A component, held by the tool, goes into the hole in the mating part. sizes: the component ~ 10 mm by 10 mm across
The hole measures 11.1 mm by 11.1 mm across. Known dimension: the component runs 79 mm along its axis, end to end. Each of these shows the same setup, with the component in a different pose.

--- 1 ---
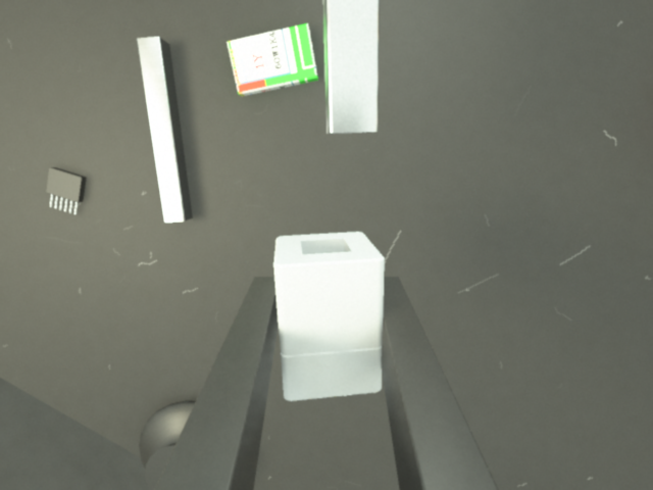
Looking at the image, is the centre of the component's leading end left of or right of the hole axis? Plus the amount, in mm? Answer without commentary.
right, 6 mm
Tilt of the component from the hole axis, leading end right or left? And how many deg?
0°
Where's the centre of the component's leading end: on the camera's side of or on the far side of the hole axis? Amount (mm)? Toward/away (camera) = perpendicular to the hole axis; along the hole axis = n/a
far side, 1 mm
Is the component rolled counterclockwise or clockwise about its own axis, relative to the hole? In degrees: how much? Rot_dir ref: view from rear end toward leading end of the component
clockwise, 3°
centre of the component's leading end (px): [350, 132]
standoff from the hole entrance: 25 mm

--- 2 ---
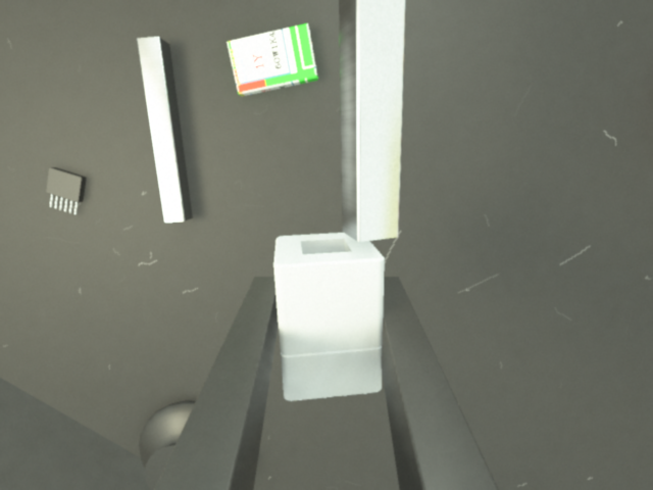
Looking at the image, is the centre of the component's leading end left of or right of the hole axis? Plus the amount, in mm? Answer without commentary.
right, 10 mm
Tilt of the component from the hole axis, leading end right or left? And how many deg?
0°
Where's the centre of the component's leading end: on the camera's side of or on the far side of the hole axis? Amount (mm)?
camera's side, 1 mm
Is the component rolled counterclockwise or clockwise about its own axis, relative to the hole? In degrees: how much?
counterclockwise, 12°
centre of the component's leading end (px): [369, 233]
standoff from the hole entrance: 3 mm

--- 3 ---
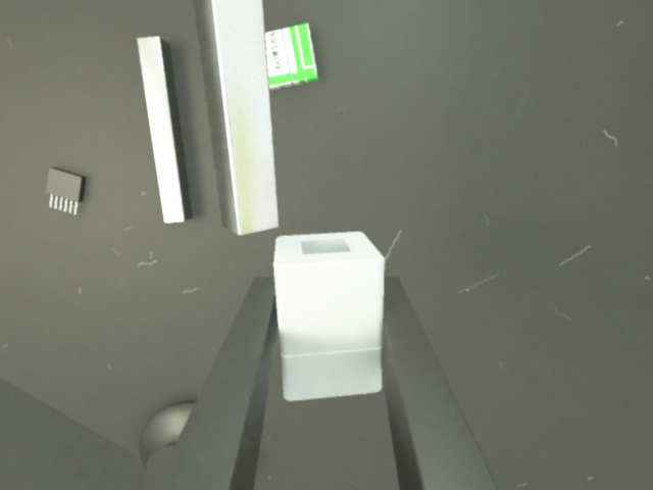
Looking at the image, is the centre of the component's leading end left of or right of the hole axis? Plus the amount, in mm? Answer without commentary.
left, 17 mm
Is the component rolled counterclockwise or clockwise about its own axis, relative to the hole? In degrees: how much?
counterclockwise, 32°
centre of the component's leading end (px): [250, 225]
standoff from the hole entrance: 6 mm

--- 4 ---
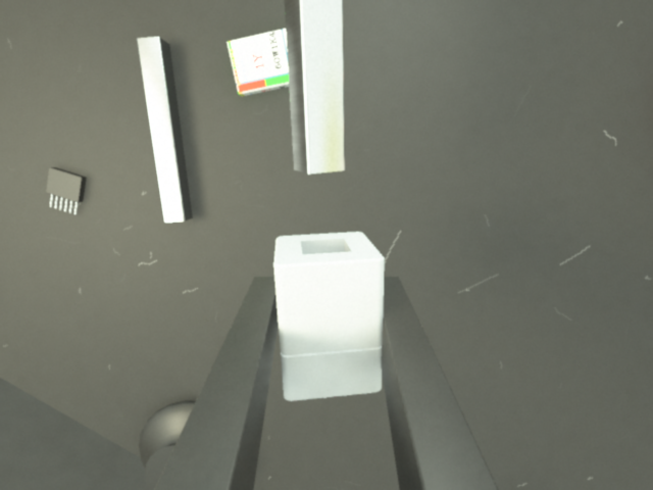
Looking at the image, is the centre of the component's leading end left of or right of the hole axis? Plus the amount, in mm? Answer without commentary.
left, 1 mm
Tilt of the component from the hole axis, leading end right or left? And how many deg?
0°
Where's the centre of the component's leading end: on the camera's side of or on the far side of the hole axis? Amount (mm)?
far side, 11 mm
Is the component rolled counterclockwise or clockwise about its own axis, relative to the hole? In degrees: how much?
counterclockwise, 20°
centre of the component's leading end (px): [318, 169]
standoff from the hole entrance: 17 mm

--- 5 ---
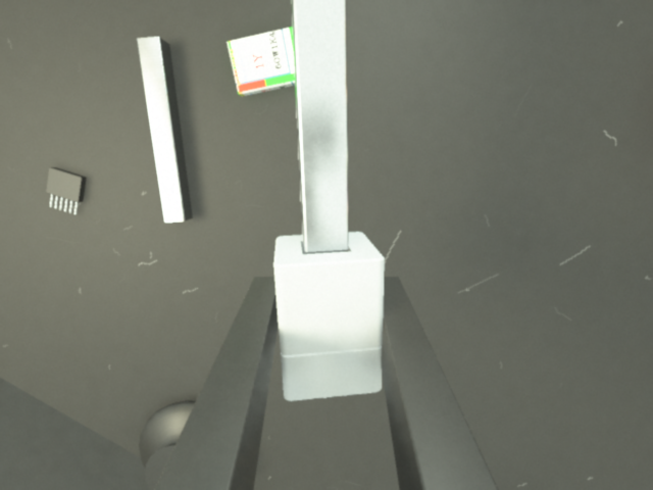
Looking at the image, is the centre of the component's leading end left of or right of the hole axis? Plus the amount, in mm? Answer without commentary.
0 mm
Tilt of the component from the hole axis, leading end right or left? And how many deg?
0°
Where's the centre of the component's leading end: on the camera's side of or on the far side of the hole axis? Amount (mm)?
0 mm
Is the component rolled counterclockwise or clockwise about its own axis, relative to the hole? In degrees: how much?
0°
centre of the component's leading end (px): [324, 244]
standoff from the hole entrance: 0 mm

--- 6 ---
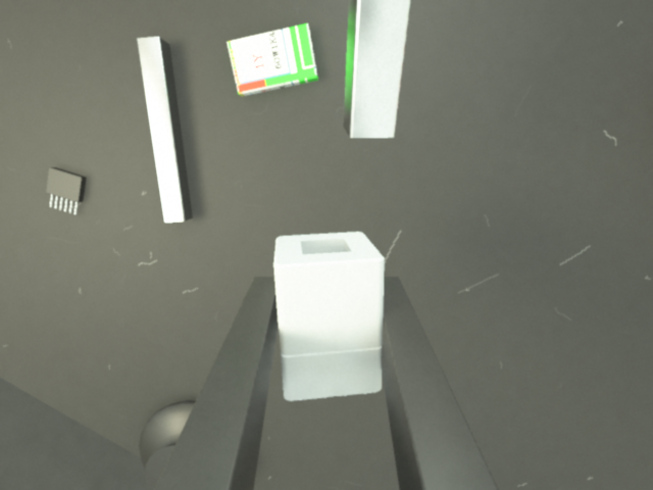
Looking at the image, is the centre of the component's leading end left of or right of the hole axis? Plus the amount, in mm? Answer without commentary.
right, 10 mm
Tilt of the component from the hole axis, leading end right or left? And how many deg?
left, 3°
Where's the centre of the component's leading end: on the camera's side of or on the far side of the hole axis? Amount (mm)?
far side, 5 mm
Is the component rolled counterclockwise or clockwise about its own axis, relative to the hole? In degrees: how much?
0°
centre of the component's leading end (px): [367, 131]
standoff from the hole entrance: 26 mm

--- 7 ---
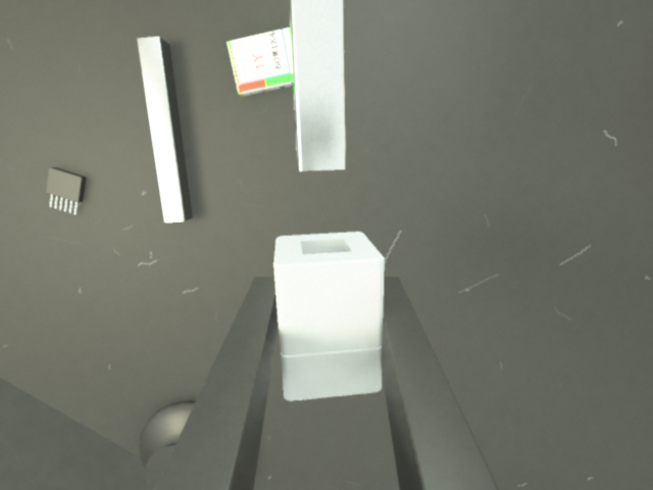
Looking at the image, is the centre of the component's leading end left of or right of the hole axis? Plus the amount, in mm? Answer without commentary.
0 mm
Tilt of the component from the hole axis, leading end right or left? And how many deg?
0°
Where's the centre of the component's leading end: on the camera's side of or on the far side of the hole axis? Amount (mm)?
0 mm
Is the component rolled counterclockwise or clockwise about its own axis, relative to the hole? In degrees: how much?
0°
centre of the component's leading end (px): [320, 168]
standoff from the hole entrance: 18 mm
